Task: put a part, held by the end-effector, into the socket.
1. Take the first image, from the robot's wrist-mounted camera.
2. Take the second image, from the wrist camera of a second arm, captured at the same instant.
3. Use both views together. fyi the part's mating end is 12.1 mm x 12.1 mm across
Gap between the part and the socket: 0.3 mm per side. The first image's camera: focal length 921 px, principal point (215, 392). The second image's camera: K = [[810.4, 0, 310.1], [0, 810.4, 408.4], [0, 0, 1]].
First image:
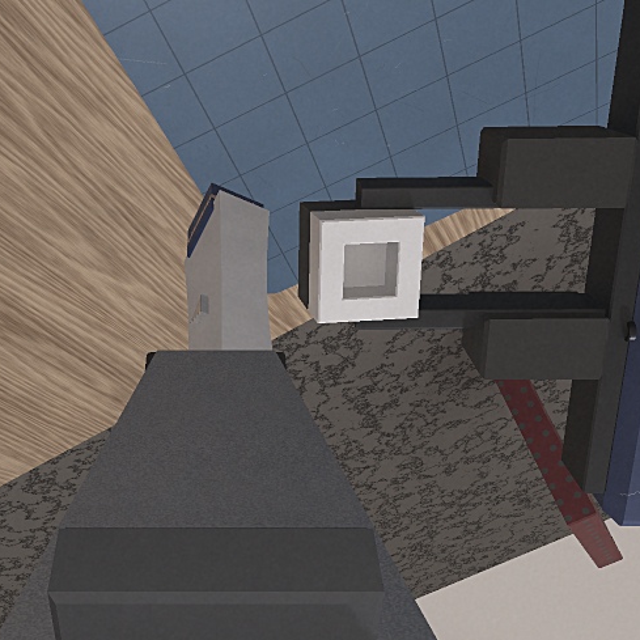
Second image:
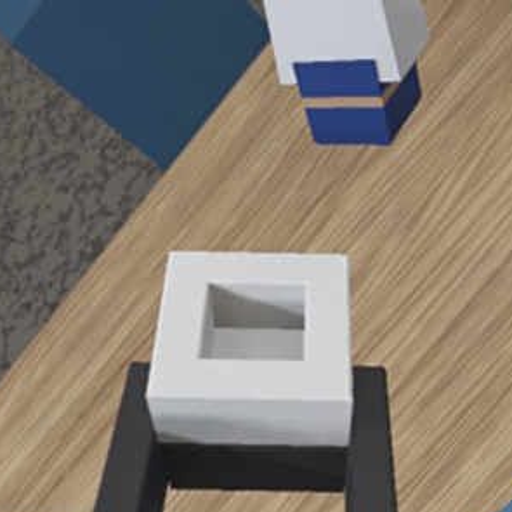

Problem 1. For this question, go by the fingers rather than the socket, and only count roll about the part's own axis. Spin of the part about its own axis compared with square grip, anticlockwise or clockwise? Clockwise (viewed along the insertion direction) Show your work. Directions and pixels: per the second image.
Across its tip, its midline runs from (334, 122) to (405, 122)
Square in the fingers, that would run from (330, 131) to (408, 113)
So it's rolled about 25° clockwise
=> Clockwise
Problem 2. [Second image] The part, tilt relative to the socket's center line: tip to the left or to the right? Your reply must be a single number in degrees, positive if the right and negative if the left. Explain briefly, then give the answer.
Tip at (369, 122)
10 mm back along its center line: (353, 56)
If it were straight, that would be at (374, 58)
The difference has a component of 20.3 px to the left
At about 7.37 px/mm, that's 20.3 / 7.37 = 2.8 mm
Its rear end leans asin(2.8 / 10) = 16° that way, so its tip points to the right
=> 16
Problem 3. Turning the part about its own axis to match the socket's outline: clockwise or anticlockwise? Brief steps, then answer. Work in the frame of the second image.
Across its tip, its midline runs from (334, 122) to (405, 122)
Matched to the socket, that would run from (330, 131) to (408, 113)
So it's rolled about 25° clockwise
=> Anticlockwise
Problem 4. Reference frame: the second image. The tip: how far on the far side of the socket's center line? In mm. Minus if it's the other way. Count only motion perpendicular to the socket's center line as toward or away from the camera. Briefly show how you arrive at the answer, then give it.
The second image: tip at (369, 122), socket at (254, 318)
The first image: tip at (225, 215), socket at (370, 270)
Let g be the gap along the axis, d the offset away from the second image's camera, and s the offset to the right in the second image
s ≈ 14.7 mm
In the second image it looks 27.3 mm out along the axis: 0.66 g + 0.74 d - 0.08 s = 27.3
In the first image it looks -30.9 mm out along the axis: 0.38 g - 0.69 d - 0.62 s = -30.9
Solving: g = 4.8 mm, d = 34.2 mm
=> 34.2
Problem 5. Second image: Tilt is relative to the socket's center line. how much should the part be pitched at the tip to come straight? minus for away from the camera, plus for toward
-7°
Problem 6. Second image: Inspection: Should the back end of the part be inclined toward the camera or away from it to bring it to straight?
The back end should be inclined 7° toward the camera.
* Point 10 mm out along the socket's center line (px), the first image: (383, 282)
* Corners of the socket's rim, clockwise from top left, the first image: (344, 244), (399, 242), (396, 295), (343, 298)
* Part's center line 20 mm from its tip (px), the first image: (226, 263)
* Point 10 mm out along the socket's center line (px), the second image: (251, 261)
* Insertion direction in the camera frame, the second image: [-0.01, 0.58, 0.82]
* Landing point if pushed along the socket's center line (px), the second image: (366, 149)
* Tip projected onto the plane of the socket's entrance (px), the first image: (222, 211)
